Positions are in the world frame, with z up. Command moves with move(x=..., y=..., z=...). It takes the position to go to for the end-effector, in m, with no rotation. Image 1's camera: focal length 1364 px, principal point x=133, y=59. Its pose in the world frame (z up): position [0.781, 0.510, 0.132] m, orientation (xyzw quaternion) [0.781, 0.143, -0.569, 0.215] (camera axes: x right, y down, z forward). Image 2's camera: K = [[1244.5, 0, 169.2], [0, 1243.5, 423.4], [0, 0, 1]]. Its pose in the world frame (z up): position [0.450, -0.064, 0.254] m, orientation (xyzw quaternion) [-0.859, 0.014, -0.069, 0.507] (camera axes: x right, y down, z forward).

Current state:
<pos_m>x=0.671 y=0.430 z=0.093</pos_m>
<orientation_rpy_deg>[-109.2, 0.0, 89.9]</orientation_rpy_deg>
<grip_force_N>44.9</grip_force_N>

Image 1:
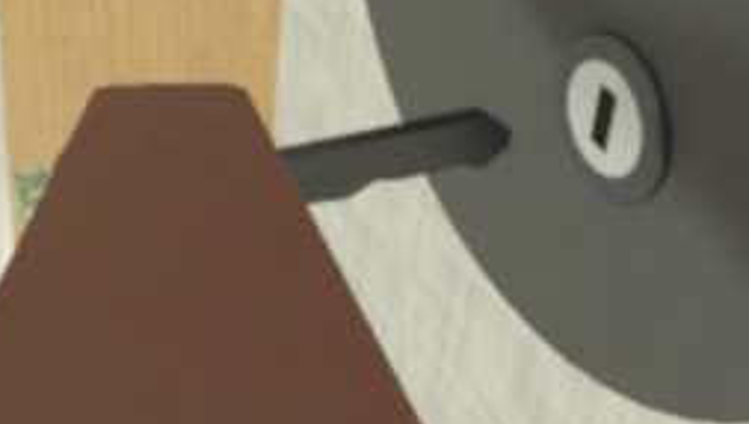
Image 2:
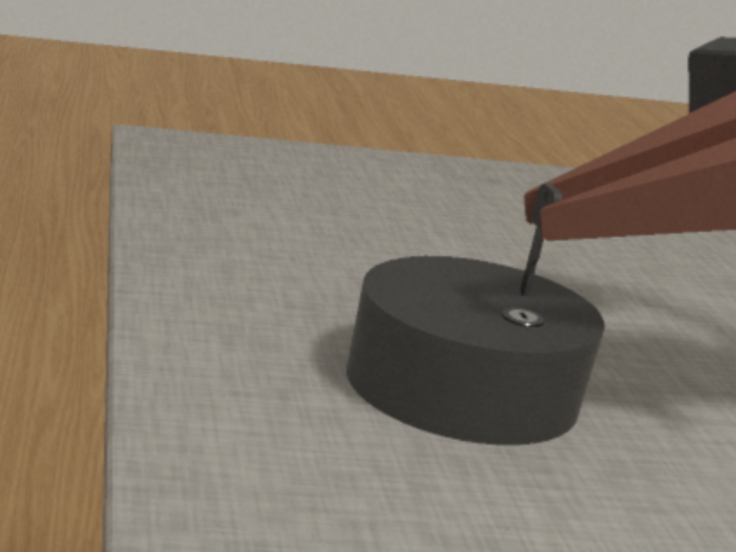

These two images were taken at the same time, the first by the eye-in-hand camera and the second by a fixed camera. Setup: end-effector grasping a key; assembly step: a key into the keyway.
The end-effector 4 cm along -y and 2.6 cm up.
move(x=0.671, y=0.390, z=0.119)
